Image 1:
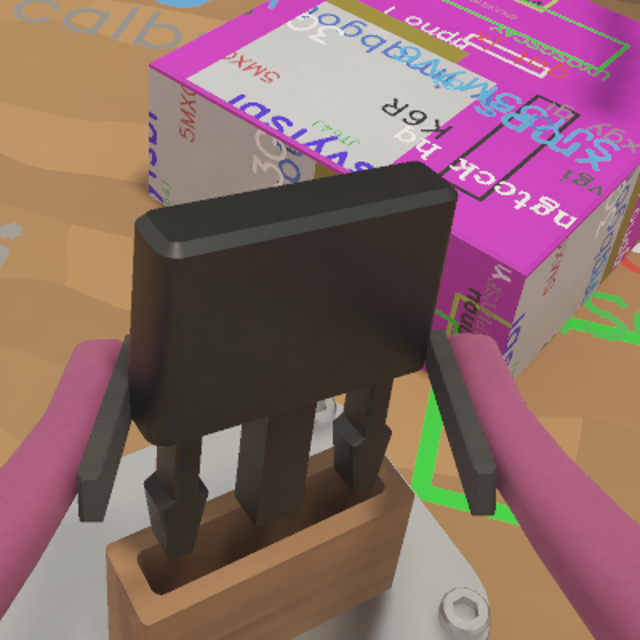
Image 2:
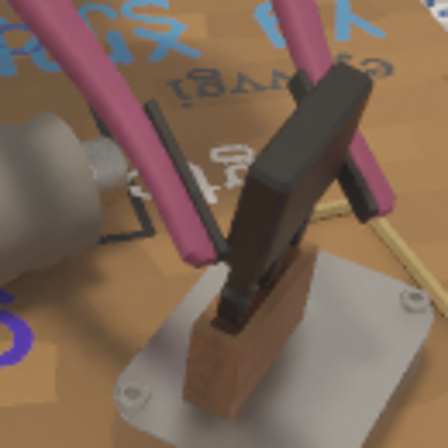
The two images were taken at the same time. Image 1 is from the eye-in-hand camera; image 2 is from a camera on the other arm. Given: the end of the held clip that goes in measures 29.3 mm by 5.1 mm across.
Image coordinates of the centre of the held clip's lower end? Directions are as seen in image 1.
[267, 506]

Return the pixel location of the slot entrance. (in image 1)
[265, 521]

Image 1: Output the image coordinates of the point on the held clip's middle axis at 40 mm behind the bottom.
[306, 198]

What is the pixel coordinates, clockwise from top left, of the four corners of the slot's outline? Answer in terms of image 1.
[133, 554], [361, 453], [388, 489], [156, 598]

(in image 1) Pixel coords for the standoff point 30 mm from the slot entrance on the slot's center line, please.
[287, 340]

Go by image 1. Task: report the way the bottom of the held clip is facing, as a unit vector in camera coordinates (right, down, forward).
[-0.11, 0.88, 0.47]

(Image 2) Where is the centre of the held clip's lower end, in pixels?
[260, 275]

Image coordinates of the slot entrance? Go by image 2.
[257, 285]

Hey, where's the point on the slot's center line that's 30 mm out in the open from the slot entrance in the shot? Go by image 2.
[281, 155]

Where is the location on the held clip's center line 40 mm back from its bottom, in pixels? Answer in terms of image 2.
[315, 120]

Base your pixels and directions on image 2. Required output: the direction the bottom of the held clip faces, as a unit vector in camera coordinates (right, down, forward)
[-0.10, 0.56, 0.82]

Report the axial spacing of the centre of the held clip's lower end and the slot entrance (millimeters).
3 mm

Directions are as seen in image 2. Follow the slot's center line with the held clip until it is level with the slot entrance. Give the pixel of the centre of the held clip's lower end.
[258, 285]

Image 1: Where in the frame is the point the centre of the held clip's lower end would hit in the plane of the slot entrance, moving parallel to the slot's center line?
[265, 520]

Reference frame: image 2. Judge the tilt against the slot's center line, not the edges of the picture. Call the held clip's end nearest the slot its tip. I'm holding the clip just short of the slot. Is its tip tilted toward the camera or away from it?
Away from the camera.

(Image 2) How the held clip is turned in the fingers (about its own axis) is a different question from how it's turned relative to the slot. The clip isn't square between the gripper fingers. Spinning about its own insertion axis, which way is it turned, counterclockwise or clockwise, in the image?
counterclockwise

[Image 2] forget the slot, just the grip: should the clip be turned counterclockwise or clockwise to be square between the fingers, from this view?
clockwise

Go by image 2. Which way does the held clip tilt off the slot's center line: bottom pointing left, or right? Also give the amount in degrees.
left, 6°

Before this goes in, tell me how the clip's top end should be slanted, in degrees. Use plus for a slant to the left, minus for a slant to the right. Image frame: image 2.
+6°

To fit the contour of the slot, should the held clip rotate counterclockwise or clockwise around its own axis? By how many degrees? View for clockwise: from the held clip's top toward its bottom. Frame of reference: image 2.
counterclockwise, 1°

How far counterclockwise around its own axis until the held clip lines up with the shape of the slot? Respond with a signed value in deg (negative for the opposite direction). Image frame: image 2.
1

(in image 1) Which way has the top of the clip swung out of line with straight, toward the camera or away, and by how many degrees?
Away from the camera, 11°

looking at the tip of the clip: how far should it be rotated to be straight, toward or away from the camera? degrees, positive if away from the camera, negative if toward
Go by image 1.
+11°
